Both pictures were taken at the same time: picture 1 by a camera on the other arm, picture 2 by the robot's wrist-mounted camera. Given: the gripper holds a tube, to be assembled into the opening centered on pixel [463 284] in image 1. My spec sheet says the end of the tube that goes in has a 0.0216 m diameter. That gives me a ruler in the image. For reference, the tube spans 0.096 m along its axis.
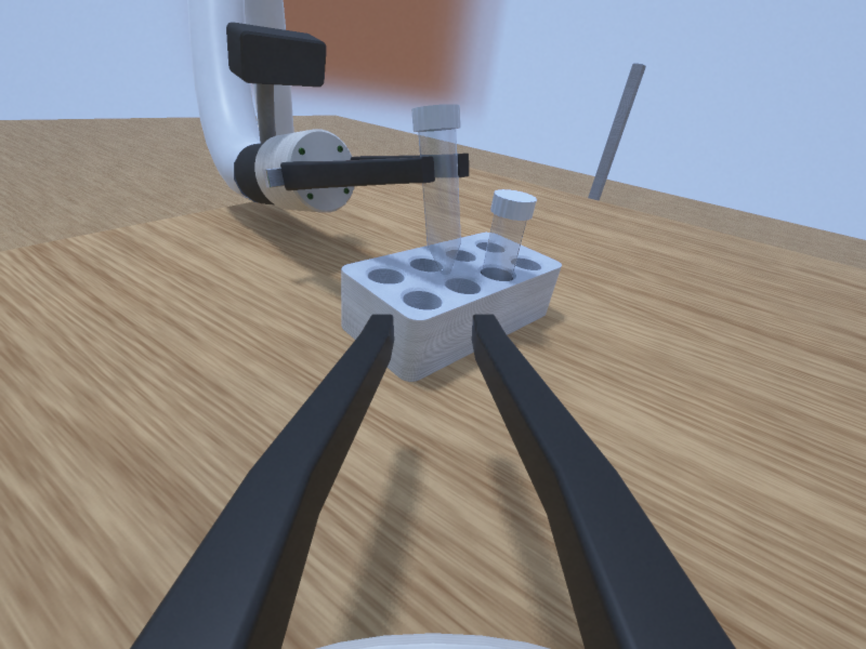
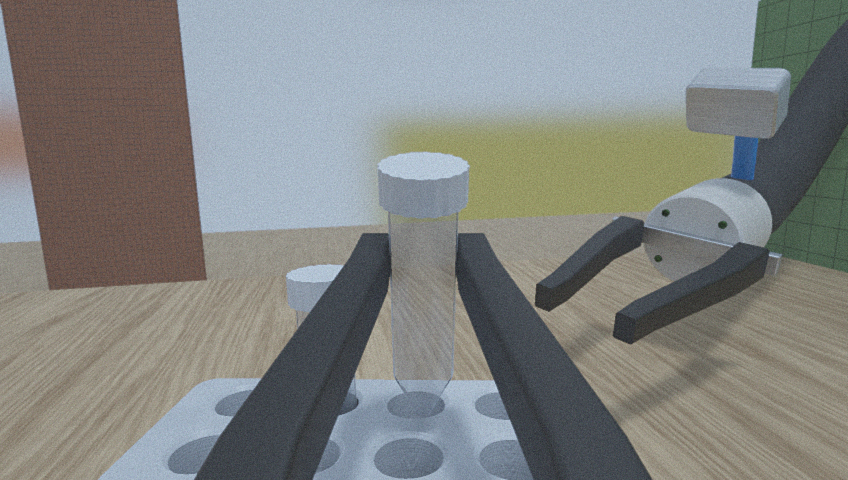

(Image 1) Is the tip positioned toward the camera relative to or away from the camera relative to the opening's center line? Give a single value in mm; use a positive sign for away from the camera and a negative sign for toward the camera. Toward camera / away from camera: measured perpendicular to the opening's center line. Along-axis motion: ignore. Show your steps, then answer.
Image 1: tip at [445, 273], opening at [463, 284]
Image 2: tip at [423, 411], opening at [416, 401]
Let g be the gap along the axis, d the offset away from image 1's camera, and s the offset to the right in image 1
s ≈ -12.2 mm
In image 1 it looks 4.7 mm out along the axis: 0.9 g + 0.44 d + 0.01 s = 4.7
In image 2 it looks 2.6 mm across the axis (right is positive): -0.82 d - 0.58 s = 2.6
Solving: g = 2.7 mm, d = 5.5 mm
Answer: 5.5
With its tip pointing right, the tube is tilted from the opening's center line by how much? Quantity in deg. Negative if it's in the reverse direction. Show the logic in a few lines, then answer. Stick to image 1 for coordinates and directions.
Tip at [445, 273]
50 mm back along its center line: [440, 193]
If it were straight, that would be at [458, 196]
The difference has a component of 18.0 px left
At about 1.68 px/mm, that's 18.0 / 1.68 = 10.7 mm
Its upper end leans asin(10.7 / 50) = 12° that way, so its tip points right
Answer: 12
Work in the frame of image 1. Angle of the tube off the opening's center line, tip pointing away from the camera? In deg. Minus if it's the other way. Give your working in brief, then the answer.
If it were straight, the tube would be seen about 65° from end-on
It's seen about 74° from end-on
Its upper end leans 74 - 65 = 9° away from the camera, so its tip points toward the camera
Answer: -9
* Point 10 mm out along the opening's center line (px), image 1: [465, 270]
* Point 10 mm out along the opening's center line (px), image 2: [415, 378]
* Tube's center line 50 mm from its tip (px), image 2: [423, 298]
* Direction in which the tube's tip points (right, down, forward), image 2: [0.00, 0.90, 0.44]
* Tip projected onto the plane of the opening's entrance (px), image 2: [423, 418]
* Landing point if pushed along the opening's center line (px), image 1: [445, 277]
